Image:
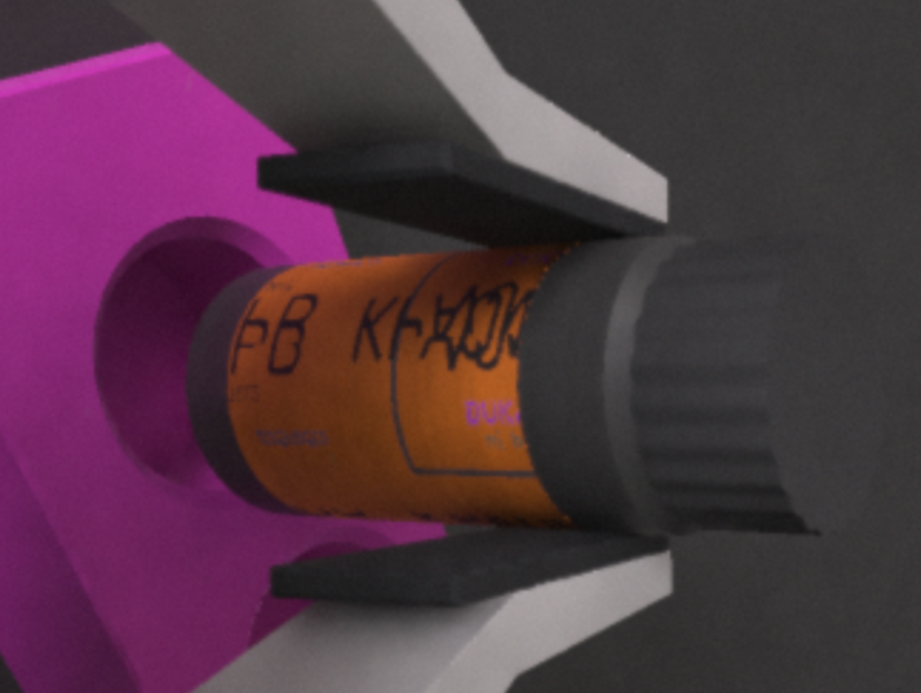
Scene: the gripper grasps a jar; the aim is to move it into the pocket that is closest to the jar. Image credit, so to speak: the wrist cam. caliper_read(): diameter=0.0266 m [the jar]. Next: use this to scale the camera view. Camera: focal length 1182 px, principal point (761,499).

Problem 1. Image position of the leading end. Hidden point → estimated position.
(281,391)
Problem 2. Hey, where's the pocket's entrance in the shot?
(226,364)
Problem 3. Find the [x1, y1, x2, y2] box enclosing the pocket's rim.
[112, 235, 319, 490]
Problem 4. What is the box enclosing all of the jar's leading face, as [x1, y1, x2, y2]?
[189, 287, 359, 495]
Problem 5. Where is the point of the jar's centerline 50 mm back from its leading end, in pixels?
(680,387)
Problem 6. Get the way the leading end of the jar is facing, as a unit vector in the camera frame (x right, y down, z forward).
[-0.89, -0.03, 0.45]
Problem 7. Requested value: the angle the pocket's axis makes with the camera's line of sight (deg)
42 degrees
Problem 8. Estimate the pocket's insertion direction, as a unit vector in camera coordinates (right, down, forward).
[-0.92, -0.03, 0.40]
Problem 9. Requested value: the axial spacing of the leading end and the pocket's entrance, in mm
6.4 mm
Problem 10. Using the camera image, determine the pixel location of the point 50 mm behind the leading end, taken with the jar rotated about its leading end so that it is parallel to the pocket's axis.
(693,387)
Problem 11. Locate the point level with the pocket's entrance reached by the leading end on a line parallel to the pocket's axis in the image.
(237,392)
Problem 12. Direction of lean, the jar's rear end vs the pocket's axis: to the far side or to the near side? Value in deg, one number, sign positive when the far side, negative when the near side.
-3
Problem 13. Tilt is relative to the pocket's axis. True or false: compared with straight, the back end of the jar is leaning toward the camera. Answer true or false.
true
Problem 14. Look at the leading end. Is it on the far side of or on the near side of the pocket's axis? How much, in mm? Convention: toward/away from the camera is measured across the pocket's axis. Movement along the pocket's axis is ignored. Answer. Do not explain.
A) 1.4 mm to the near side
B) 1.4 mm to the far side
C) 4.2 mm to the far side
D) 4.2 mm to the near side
B
